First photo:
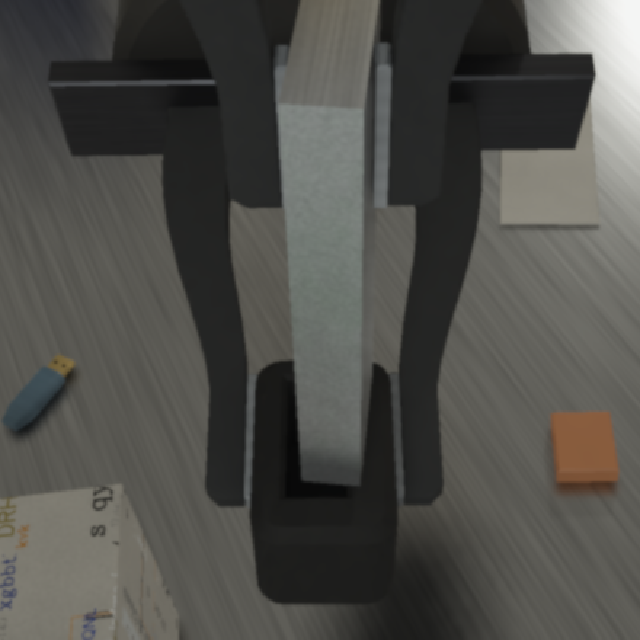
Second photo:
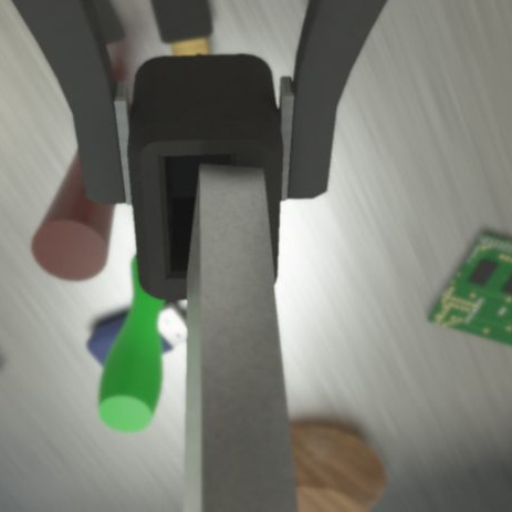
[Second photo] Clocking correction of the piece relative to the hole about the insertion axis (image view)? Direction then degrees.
CCW 6.9 deg
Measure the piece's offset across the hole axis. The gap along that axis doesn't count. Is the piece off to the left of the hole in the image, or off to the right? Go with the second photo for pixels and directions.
It's off to the right.
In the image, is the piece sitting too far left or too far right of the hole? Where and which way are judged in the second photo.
Right
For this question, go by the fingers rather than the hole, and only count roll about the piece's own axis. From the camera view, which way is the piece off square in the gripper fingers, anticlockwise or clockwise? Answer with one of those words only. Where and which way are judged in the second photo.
clockwise
